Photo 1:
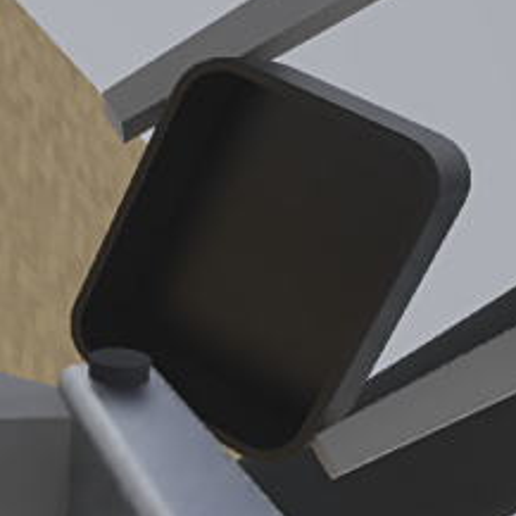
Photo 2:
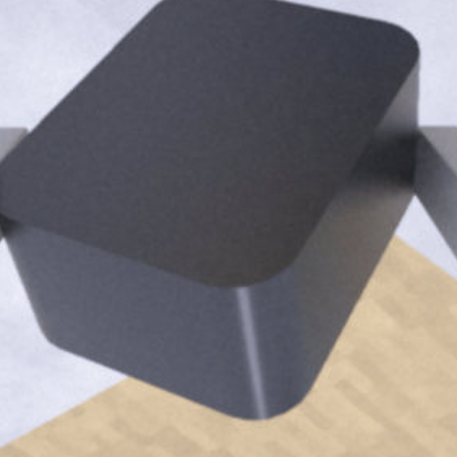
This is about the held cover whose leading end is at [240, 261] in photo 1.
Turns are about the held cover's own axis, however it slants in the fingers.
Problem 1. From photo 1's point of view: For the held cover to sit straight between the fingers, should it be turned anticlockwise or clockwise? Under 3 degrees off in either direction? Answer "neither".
Clockwise
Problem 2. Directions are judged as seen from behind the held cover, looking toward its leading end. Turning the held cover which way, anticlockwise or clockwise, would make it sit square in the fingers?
Anticlockwise
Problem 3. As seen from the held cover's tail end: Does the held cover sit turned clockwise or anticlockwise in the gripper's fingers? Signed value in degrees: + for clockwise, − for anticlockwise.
29
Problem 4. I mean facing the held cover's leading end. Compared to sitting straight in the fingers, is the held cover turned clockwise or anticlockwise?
Anticlockwise
